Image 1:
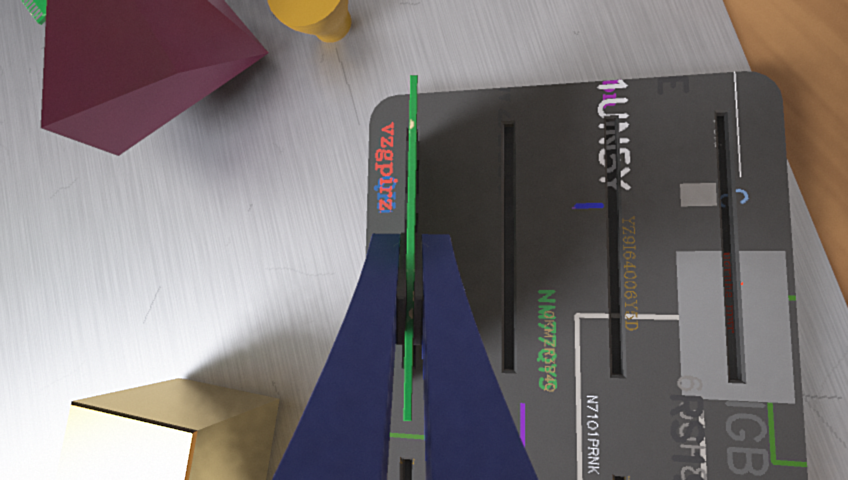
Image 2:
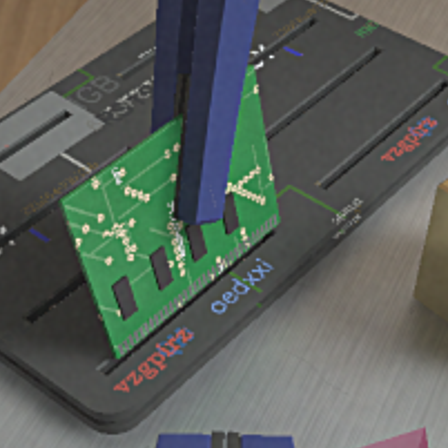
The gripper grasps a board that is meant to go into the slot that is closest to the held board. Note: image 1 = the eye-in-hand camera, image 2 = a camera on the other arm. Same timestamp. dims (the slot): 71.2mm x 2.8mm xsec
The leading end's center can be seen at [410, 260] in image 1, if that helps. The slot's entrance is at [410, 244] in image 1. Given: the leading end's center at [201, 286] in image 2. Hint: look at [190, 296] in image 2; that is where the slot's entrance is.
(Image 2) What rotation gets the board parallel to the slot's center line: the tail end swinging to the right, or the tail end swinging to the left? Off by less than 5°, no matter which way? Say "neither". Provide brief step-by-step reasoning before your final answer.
Leading end at [201, 286]
30 mm back along its center line: [178, 195]
If it were straight, that would be at [198, 205]
The difference has a component of 19.5 px to the left
At about 3.84 px/mm, that's 19.5 / 3.84 = 5.1 mm
Its tail end leans asin(5.1 / 30) = 10° that way, so its leading end points to the right
=> Right

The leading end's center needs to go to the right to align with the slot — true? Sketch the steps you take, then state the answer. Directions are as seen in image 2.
Leading end at [201, 286], slot at [190, 296]
Gap along the axis ≈ 0.3 mm
Pushed straight in, it lands at [201, 287]
Its miss has a component of 11.2 px to the right
Scale that way ≈ 3.52 px/mm
Offset = 11.2 / 3.52 = 3.2 mm
=> No

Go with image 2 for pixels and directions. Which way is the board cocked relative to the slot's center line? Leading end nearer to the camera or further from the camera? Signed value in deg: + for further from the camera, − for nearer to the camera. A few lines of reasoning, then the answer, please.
If it were straight, the board would be seen about 44° from end-on
It's seen about 54° from end-on
Its tail end leans 54 - 44 = 10° further from the camera, so its leading end points nearer to the camera
=> -10

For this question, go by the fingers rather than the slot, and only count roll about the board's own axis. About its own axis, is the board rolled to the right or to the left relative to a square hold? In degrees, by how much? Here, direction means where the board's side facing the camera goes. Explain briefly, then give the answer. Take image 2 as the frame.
Across its leading end, its midline runs from [119, 356] to [275, 224]
Square in the fingers, that would run from [119, 356] to [275, 224]
So it's rolled about 0°
=> 0°

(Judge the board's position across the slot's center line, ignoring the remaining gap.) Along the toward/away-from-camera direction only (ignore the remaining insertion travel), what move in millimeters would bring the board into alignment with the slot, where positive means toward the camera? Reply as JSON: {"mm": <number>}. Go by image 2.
{"mm": 3.5}

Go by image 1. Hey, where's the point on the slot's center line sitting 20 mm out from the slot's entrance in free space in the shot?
[393, 235]

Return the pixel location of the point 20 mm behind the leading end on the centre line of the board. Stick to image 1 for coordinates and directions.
[410, 254]

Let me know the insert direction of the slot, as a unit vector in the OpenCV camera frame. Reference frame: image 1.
[0.20, 0.12, 0.97]

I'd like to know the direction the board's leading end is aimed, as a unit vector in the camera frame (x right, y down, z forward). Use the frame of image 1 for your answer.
[-0.03, 0.12, 0.99]

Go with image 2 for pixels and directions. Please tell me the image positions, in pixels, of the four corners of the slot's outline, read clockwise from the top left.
[99, 368], [265, 228], [272, 232], [106, 373]

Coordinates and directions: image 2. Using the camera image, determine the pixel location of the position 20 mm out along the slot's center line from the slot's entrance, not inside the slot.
[188, 244]

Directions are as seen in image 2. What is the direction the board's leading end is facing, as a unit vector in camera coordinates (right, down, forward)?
[0.16, 0.67, 0.72]

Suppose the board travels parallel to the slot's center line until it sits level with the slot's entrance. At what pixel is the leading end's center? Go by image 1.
[410, 260]
